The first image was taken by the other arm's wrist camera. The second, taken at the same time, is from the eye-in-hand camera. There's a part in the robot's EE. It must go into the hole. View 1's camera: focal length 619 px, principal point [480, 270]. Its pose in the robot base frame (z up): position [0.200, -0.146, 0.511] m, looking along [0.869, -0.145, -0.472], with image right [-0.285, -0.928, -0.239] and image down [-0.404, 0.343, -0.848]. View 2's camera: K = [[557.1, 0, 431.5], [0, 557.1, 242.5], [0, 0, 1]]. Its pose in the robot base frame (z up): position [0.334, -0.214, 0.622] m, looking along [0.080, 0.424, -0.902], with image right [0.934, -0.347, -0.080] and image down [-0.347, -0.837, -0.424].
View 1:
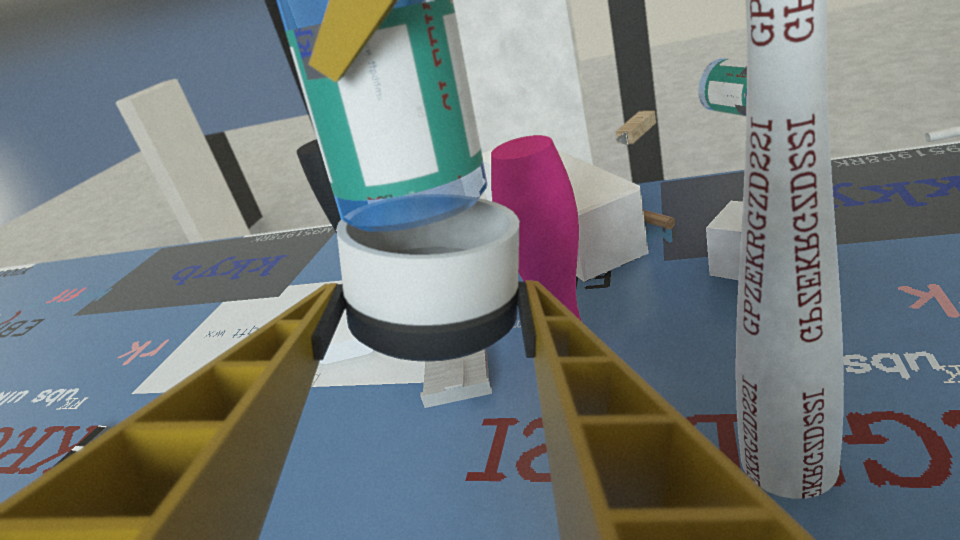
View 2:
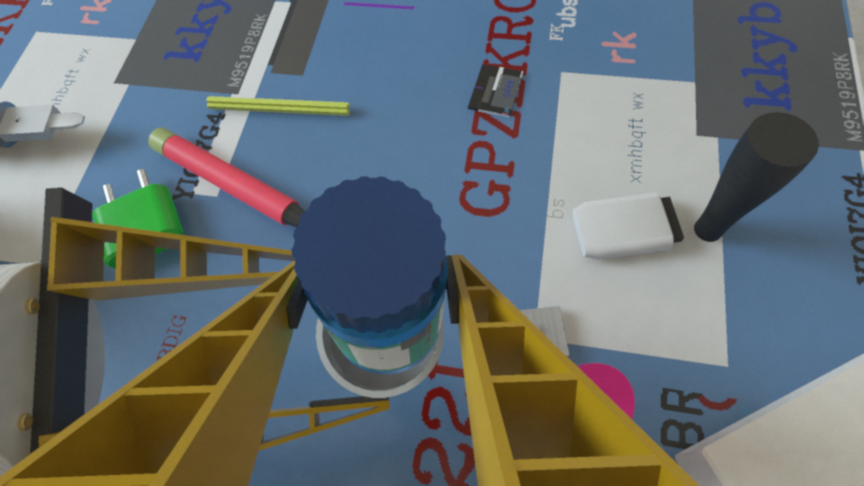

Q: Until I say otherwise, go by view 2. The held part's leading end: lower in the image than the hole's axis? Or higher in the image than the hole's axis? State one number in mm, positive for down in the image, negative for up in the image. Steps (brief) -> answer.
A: Leading end at [387, 320], hole at [380, 331]
Gap along the axis ≈ 2.7 mm
Pushed straight in, it lands at [388, 321]
Its miss has a component of 10.1 px up in the image
Scale that way ≈ 3.31 px/mm
Offset = 10.1 / 3.31 = 3.1 mm
Final answer: -3.1
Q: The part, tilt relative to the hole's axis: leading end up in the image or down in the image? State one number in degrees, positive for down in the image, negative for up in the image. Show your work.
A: Leading end at [387, 320]
50 mm back along its center line: [373, 263]
If it were straight, that would be at [370, 303]
The difference has a component of 41.3 px up in the image
At about 4.61 px/mm, that's 41.3 / 4.61 = 9.0 mm
Its rear end leans asin(9.0 / 50) = 10° that way, so its leading end points down in the image
Final answer: 10
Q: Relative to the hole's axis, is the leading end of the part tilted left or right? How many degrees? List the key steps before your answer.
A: Leading end at [387, 320]
50 mm back along its center line: [373, 263]
If it were straight, that would be at [370, 303]
The difference has a component of 1.6 px right
At about 4.65 px/mm, that's 1.6 / 4.65 = 0.3 mm
Its rear end leans asin(0.3 / 50) = 0° that way
Final answer: 0°
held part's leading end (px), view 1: [416, 206]
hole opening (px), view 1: [428, 222]
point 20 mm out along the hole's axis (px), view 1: [424, 129]
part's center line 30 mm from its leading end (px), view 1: [381, 64]
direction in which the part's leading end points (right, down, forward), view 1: [0.19, 0.90, 0.40]
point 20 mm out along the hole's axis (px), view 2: [373, 327]
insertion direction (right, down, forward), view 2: [-0.01, 0.21, 0.98]
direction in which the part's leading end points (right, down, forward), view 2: [-0.01, 0.38, 0.92]
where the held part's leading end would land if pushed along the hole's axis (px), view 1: [416, 218]
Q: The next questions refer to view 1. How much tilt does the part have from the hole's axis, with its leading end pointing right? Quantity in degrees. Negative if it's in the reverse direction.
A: 10
